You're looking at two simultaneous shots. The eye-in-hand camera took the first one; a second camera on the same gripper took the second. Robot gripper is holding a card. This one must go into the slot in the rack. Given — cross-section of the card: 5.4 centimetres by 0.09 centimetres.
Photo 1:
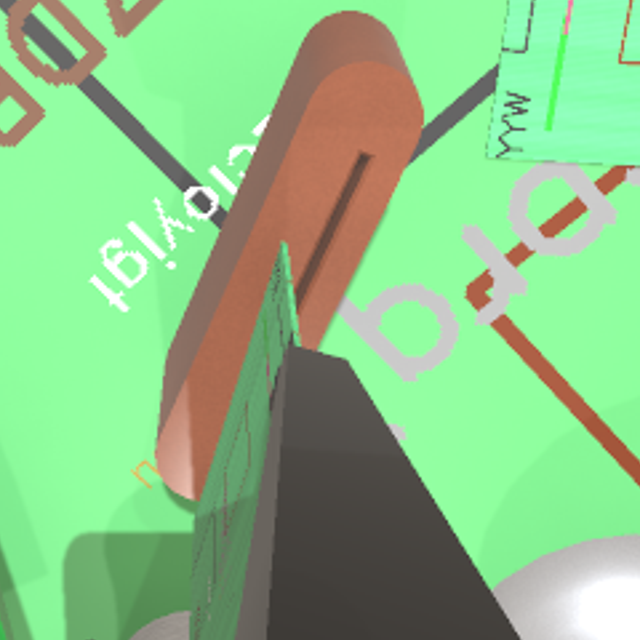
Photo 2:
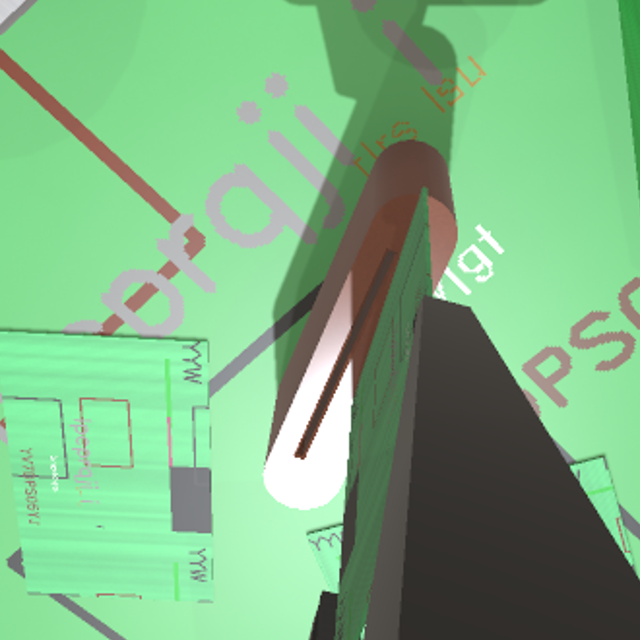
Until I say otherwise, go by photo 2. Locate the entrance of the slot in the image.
[343, 360]
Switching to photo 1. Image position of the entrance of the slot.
[295, 305]
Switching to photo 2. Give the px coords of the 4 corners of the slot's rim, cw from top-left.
[386, 254], [394, 257], [303, 455], [297, 452]
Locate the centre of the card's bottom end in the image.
[387, 302]
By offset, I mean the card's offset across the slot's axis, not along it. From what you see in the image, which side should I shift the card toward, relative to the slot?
The left
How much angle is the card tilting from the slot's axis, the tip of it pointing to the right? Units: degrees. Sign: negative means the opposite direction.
1
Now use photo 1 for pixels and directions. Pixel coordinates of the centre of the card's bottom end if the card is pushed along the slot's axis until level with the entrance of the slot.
[237, 384]
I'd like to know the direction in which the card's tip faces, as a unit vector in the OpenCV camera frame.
[-0.01, -0.45, 0.89]
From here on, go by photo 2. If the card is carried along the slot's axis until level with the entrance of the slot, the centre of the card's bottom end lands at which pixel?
[387, 299]
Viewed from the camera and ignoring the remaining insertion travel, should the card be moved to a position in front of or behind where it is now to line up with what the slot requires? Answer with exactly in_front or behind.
behind
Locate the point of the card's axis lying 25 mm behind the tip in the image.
[385, 362]
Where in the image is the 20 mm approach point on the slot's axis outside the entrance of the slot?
[340, 406]
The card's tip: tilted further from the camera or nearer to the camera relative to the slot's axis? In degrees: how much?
3° nearer
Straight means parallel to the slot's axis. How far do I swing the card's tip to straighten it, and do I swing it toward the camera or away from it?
3°, away from the camera
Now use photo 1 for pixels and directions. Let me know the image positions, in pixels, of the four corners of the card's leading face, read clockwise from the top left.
[279, 248], [284, 250], [200, 514], [195, 513]
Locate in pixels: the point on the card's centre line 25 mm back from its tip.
[239, 454]
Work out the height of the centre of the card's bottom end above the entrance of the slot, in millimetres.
1.4
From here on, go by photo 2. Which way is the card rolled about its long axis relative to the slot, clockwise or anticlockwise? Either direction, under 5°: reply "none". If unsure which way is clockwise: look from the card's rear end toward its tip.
Anticlockwise
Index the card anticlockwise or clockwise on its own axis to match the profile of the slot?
Clockwise
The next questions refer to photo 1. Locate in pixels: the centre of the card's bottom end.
[237, 388]
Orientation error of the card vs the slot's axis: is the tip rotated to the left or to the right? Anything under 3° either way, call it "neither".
neither
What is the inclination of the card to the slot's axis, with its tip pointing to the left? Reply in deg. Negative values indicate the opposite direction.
1
